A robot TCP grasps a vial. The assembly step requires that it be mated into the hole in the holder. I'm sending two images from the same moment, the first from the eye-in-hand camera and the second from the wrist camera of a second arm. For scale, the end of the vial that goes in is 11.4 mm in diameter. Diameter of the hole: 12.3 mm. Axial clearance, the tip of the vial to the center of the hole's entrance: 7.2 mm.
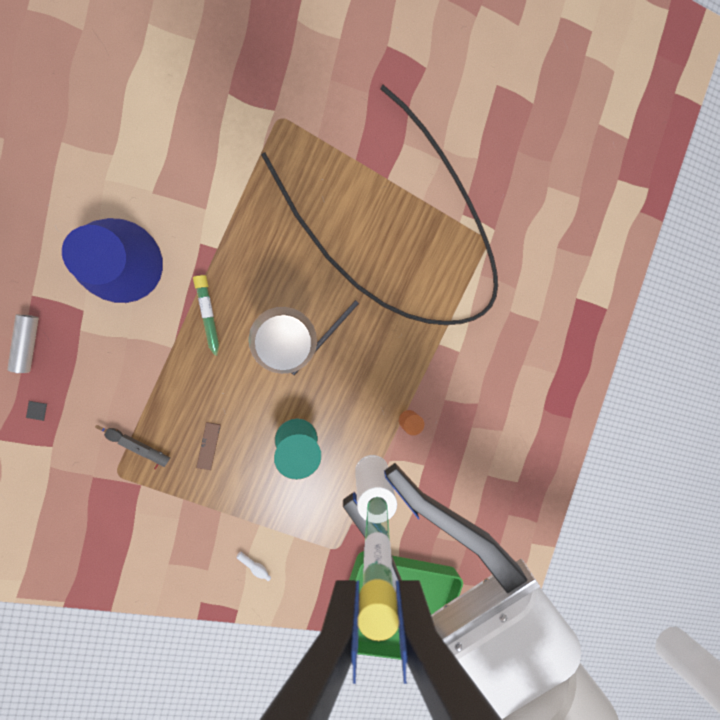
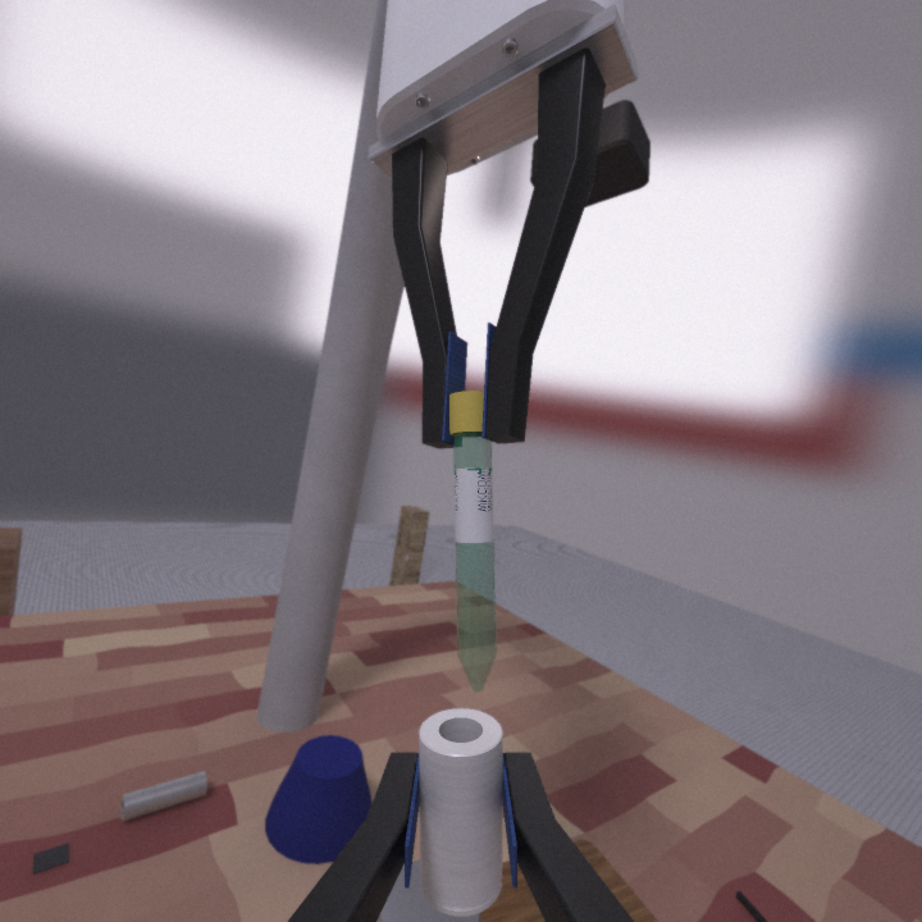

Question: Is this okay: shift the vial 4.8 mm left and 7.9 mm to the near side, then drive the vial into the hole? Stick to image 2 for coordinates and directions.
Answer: No. Swing the vial's tail end 6° to the near side, pivoting on its tip. Then make that move, and guide it straight in.
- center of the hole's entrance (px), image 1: (377, 505)
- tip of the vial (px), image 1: (377, 498)
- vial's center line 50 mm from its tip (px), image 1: (377, 553)
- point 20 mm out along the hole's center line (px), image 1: (380, 527)
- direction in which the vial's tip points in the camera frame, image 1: [0.04, -0.13, 0.99]
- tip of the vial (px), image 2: (477, 690)
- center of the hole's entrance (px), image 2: (460, 729)
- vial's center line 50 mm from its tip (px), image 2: (474, 518)
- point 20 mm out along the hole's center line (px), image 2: (460, 658)
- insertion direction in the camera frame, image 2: [0.00, 1.00, 0.04]
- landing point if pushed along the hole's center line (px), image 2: (477, 714)
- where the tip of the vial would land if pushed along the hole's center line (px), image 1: (376, 491)
